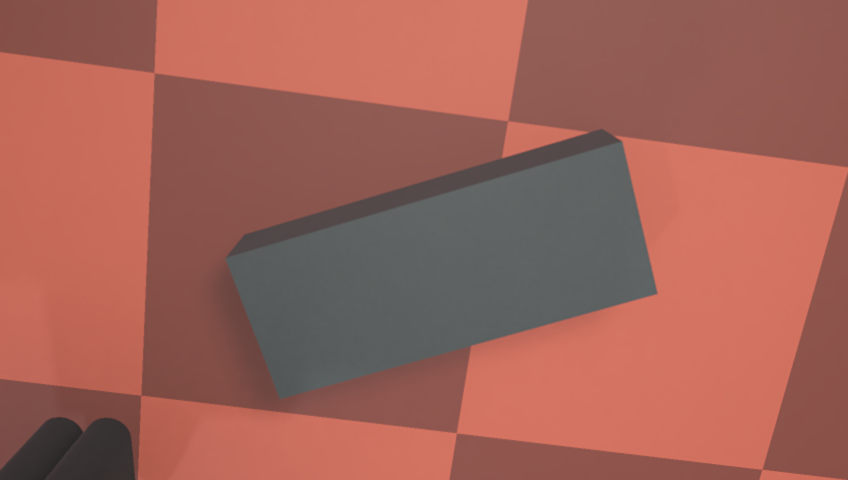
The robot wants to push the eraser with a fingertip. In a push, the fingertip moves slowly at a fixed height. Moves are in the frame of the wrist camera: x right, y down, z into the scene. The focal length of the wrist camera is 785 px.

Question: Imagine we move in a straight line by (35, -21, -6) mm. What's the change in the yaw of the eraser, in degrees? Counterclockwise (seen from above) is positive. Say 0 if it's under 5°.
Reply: 0

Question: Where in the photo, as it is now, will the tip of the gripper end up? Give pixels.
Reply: (305, 351)

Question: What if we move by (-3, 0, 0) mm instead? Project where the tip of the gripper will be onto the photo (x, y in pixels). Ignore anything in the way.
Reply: (76, 479)
